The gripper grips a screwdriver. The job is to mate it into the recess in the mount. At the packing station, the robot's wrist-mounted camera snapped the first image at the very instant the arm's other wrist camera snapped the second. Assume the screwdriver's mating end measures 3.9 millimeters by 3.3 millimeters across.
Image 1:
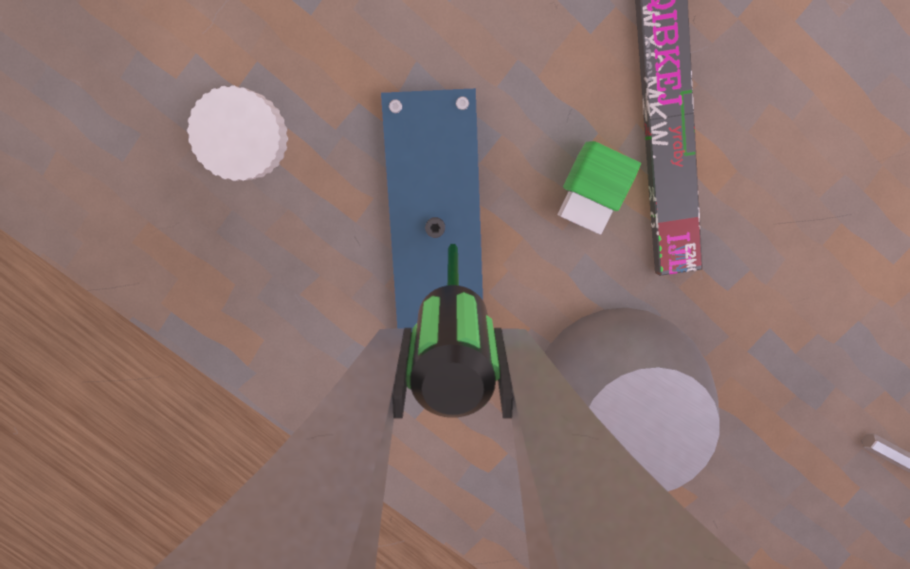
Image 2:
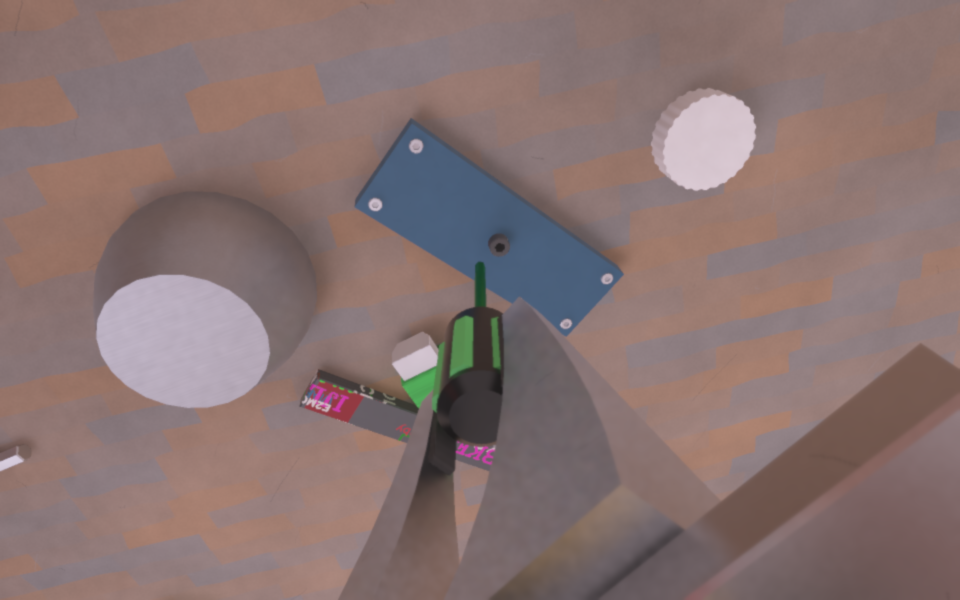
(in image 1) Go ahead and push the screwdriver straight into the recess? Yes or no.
No. Tilt the screwdriver's tail end 11° up in the image, pivoting on its tip. Roll it 3° counterclockwise, as seen from its tail end. Move the screwdriver 7 mm left and 6 mm up in the image. Then slide it straight in.
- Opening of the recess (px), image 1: (435, 228)
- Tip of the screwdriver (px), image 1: (453, 247)
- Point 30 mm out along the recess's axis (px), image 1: (433, 238)
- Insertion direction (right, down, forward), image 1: [-0.01, -0.22, 0.98]
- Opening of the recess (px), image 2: (500, 247)
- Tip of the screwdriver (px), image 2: (480, 265)
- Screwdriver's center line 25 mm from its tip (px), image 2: (480, 291)
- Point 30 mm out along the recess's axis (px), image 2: (514, 284)
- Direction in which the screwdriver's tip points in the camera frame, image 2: [0.00, -0.39, 0.92]
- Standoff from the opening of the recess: 11 mm
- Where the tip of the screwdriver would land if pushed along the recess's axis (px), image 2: (476, 252)
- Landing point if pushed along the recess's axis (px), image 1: (452, 243)
